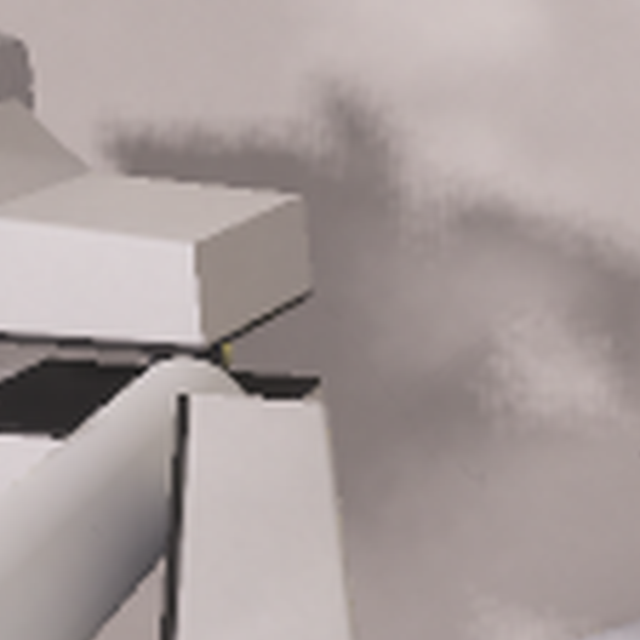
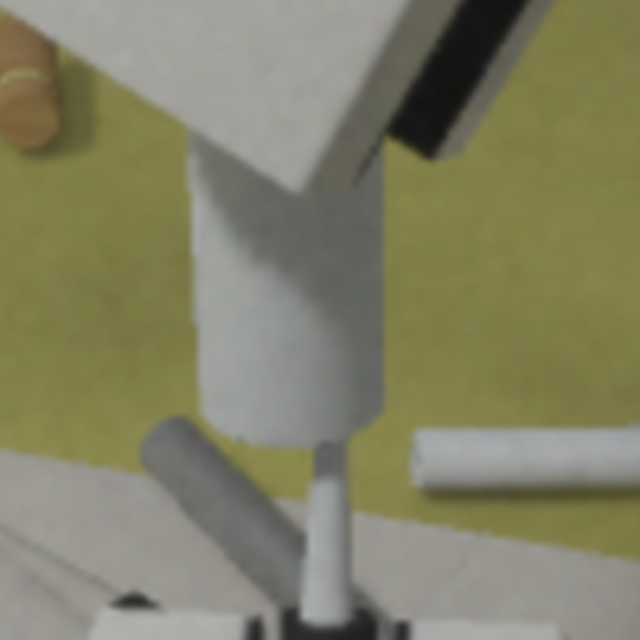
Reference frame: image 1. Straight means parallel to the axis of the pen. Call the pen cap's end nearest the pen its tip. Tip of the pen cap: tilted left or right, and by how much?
Right by 17°

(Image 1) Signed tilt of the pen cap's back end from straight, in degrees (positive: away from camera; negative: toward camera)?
+2°

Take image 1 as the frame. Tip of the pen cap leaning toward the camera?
Yes

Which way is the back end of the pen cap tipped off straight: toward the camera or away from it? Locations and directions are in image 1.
The back end is tipped away from the camera.

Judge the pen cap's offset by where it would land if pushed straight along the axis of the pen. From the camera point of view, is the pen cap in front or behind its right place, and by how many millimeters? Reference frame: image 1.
In front, 2.4 mm

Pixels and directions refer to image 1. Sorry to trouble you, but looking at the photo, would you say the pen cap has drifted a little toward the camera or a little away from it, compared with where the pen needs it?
toward
